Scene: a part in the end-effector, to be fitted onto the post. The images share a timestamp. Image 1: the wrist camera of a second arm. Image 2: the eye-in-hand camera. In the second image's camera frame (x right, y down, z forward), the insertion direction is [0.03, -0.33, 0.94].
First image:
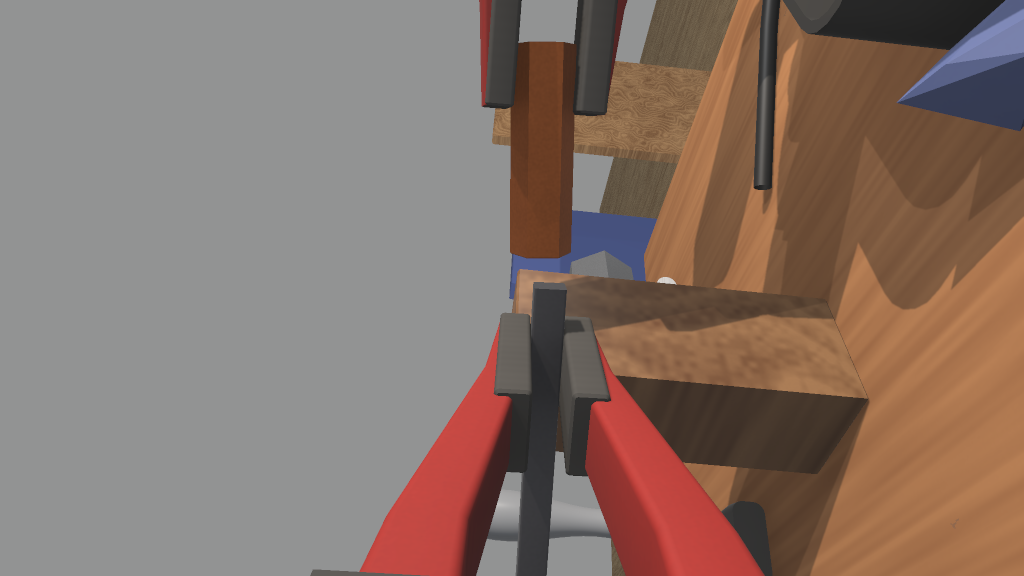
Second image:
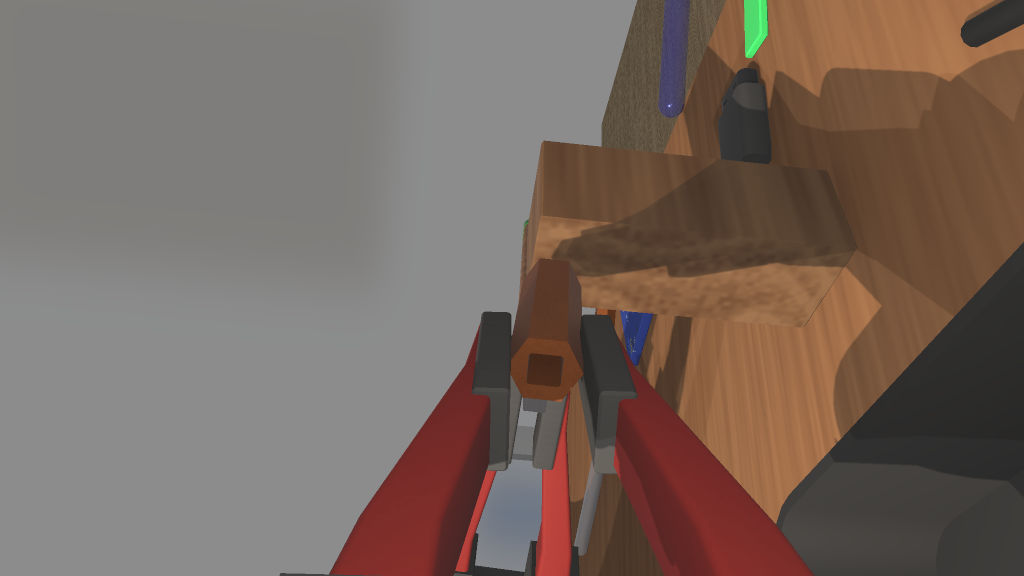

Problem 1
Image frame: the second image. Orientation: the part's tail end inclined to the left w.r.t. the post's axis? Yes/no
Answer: yes
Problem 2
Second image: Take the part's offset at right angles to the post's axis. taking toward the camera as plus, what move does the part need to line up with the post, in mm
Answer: -34.4 mm
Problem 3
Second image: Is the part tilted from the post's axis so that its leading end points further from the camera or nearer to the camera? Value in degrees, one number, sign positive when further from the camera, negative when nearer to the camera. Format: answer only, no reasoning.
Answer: -1
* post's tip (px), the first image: (549, 285)
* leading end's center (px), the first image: (540, 253)
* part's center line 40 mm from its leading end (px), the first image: (543, 84)
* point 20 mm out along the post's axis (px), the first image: (556, 184)
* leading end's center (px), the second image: (552, 283)
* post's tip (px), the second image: (535, 401)
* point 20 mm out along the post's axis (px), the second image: (535, 440)
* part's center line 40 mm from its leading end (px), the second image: (546, 350)
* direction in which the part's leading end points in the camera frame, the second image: [0.08, -0.35, 0.93]
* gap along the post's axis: 0.5 mm
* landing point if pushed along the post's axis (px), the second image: (552, 282)
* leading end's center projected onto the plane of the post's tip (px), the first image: (540, 255)
